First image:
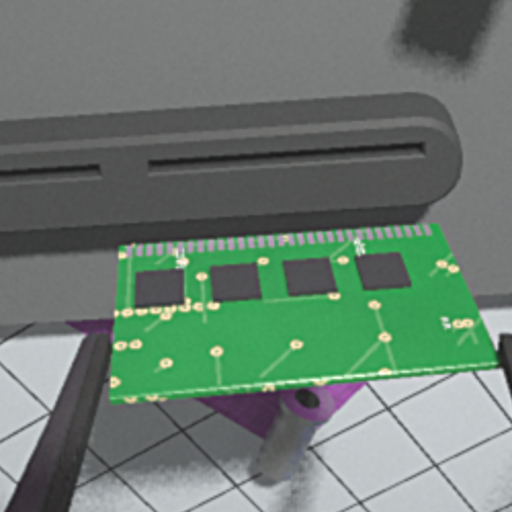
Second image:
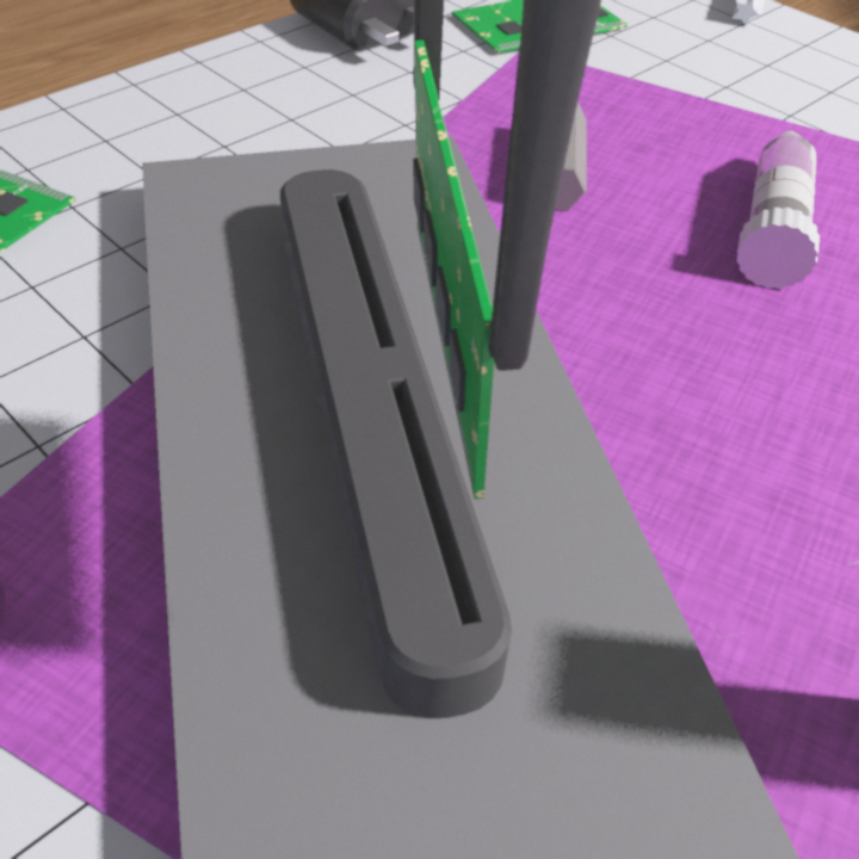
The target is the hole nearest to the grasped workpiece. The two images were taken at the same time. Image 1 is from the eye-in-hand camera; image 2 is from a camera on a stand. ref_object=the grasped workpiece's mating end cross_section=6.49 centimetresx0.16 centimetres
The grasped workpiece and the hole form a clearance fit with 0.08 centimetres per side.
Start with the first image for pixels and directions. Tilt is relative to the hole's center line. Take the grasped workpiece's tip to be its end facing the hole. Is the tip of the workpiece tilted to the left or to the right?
The tip is tilted to the left.
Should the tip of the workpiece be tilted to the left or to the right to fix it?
The tip should be tilted to the right.
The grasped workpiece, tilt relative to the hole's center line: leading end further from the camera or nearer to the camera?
Nearer
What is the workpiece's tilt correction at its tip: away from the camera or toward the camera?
The tip needs 3° away from the camera.
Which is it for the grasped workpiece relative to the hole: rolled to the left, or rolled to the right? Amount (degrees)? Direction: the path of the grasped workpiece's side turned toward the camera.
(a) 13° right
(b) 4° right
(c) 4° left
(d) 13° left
b
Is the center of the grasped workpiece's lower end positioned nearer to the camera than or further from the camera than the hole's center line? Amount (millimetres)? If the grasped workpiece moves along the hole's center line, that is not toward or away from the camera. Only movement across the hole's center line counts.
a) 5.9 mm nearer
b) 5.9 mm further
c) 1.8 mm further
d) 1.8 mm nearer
d
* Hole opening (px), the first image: (285, 158)
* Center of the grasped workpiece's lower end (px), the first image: (282, 237)
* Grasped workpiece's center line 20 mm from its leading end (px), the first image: (294, 300)
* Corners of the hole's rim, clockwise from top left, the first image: (147, 162), (423, 143), (423, 155), (149, 173)
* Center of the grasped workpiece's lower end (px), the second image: (446, 349)
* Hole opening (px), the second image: (429, 487)
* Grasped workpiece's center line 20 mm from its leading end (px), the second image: (448, 268)
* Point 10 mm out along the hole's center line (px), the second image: (431, 454)
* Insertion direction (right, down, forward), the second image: [-0.04, 0.70, 0.72]
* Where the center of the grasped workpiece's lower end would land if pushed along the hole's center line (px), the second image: (438, 485)
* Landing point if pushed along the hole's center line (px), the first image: (283, 152)
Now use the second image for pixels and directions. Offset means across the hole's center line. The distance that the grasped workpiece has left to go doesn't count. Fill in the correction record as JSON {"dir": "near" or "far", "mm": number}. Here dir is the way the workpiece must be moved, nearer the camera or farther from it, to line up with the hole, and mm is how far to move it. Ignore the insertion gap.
{"dir": "near", "mm": 0.6}
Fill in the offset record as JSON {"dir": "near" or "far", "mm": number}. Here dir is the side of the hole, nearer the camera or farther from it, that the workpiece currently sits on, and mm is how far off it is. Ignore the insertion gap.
{"dir": "far", "mm": 0.6}
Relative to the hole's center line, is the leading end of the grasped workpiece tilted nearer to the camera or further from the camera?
Further
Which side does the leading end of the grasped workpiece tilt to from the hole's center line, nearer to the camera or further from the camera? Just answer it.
Further
